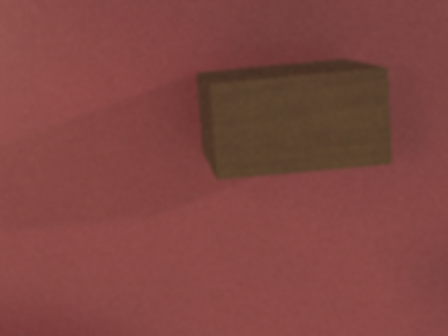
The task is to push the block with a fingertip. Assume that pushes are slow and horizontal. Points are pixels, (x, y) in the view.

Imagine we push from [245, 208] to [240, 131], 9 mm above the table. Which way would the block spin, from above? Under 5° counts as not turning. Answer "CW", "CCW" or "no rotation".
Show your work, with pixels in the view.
In the view, it goes mostly up.
The center of mass is at [285, 114]. Projected to the push's height, it's at [277, 109].
The push's line passes left of the center of mass.
Pushing up, left of the center of mass, turns it clockwise.
Answer: CW
